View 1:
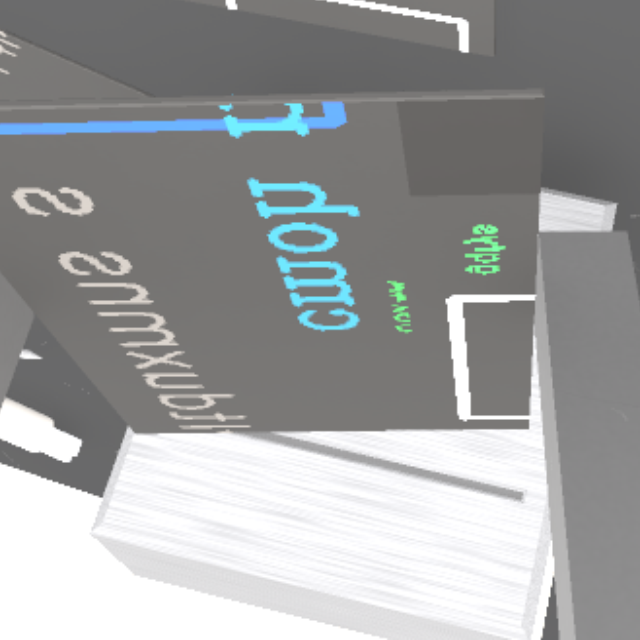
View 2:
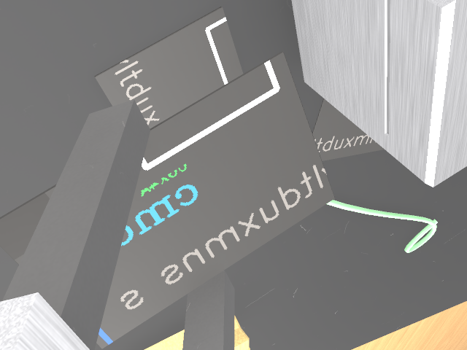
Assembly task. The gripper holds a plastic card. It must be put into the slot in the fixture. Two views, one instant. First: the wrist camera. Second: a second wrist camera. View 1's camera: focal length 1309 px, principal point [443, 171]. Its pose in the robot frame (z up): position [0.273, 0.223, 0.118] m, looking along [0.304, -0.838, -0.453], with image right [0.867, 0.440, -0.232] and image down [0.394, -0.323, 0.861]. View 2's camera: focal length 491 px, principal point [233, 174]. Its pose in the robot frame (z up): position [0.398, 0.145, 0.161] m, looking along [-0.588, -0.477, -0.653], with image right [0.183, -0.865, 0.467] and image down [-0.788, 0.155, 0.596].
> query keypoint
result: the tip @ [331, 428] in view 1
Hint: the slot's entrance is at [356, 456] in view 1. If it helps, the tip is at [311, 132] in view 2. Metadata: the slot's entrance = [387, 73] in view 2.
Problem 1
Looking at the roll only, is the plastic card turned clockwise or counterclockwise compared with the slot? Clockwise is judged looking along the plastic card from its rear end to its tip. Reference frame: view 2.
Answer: Counterclockwise

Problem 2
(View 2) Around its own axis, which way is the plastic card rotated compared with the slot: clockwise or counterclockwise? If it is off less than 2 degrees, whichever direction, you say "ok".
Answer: Counterclockwise

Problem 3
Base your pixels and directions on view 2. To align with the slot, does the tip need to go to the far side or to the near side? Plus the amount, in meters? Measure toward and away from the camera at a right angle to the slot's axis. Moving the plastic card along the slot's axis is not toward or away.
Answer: 0.003 m to the far side

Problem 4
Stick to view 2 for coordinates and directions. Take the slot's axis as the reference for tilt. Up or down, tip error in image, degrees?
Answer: Up 2°

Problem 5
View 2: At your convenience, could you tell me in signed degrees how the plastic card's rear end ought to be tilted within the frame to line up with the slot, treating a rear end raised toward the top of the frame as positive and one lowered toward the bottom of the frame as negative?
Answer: +2°

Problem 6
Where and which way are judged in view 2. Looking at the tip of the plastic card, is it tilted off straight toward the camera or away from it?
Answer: Toward

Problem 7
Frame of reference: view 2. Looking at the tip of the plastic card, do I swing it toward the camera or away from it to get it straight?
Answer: Away
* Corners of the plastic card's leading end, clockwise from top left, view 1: [146, 427], [518, 423], [518, 429], [145, 434]
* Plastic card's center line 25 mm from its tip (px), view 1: [306, 365]
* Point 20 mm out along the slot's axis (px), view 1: [348, 418]
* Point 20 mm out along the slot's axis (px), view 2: [333, 104]
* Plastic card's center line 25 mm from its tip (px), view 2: [239, 177]
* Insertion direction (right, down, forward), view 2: [0.85, -0.49, 0.16]
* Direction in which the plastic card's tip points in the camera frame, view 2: [0.84, -0.52, 0.13]
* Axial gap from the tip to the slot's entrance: 0.032 m
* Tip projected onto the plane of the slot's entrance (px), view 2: [398, 81]
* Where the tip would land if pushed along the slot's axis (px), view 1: [346, 487]
